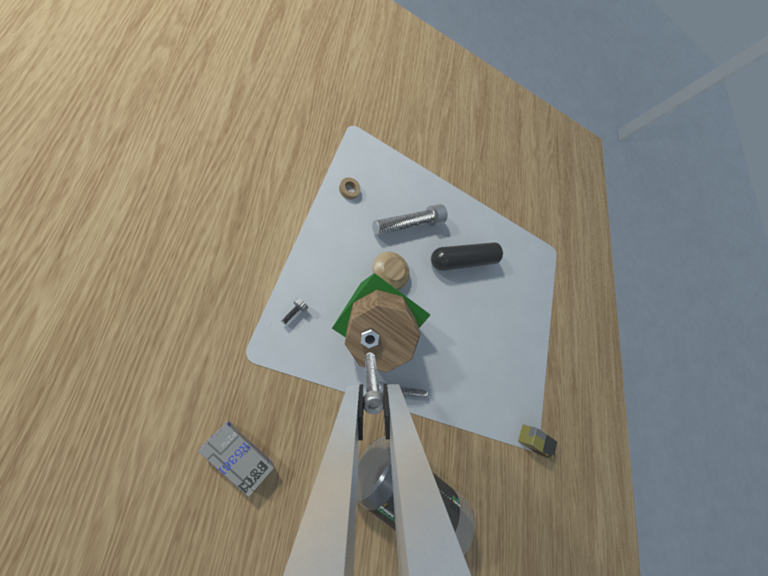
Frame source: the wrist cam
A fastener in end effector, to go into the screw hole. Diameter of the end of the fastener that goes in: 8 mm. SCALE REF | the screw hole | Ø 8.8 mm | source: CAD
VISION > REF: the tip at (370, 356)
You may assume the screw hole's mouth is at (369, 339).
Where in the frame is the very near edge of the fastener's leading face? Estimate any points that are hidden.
(370, 352)
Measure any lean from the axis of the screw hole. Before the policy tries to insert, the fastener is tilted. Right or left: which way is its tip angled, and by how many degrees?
Left, 2 degrees
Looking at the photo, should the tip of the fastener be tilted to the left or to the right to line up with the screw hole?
To the right.
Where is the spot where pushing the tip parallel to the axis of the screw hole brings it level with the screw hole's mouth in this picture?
(370, 341)
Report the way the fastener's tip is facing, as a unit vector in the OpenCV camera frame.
[-0.08, -0.29, 0.95]
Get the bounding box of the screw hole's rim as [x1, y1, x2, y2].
[364, 334, 375, 344]
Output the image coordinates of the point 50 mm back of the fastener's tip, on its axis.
(373, 399)
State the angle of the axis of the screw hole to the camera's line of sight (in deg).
27 degrees
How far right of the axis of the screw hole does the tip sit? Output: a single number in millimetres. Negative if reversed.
0.2
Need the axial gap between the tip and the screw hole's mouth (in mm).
24.5 mm
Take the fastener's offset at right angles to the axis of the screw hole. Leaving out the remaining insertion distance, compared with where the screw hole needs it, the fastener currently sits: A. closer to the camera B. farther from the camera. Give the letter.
B
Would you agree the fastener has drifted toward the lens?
No
